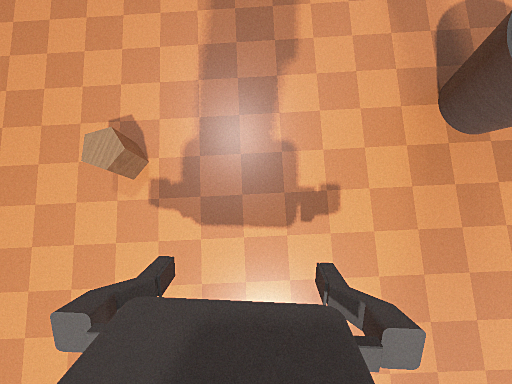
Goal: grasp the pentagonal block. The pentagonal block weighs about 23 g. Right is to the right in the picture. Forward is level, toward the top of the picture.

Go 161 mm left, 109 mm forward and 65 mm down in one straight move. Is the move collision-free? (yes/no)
no
